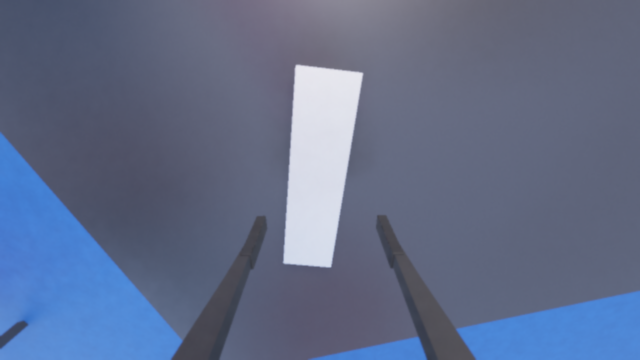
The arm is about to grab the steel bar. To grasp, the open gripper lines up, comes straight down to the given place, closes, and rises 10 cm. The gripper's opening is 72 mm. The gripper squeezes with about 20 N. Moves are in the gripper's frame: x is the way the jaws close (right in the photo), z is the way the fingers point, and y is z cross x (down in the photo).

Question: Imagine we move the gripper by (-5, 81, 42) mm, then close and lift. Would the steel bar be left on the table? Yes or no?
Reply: Yes

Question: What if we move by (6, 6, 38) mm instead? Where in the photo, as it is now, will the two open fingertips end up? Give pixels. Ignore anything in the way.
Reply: (284, 202) and (373, 201)
